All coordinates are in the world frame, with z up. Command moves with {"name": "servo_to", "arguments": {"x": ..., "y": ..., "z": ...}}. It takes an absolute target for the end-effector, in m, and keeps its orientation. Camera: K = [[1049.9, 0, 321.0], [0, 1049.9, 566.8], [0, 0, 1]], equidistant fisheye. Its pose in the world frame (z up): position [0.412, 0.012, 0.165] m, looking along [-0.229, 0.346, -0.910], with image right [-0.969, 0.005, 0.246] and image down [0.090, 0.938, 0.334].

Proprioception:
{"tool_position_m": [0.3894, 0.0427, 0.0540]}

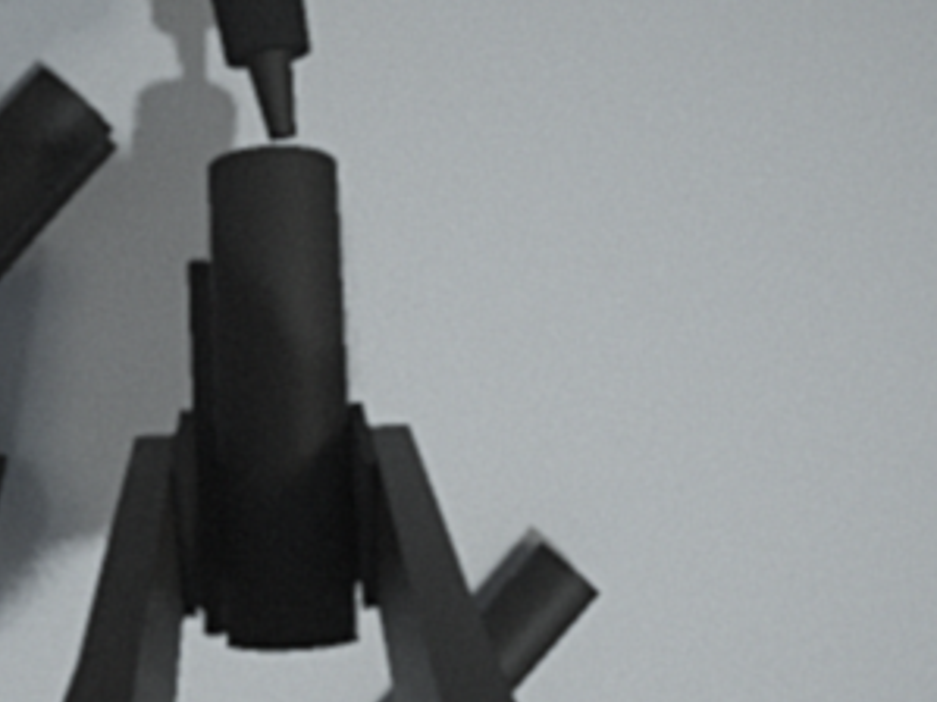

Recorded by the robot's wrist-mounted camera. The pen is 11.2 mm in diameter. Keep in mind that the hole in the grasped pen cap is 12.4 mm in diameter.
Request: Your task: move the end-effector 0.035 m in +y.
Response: {"name": "servo_to", "arguments": {"x": 0.3894, "y": 0.0777, "z": 0.0540}}
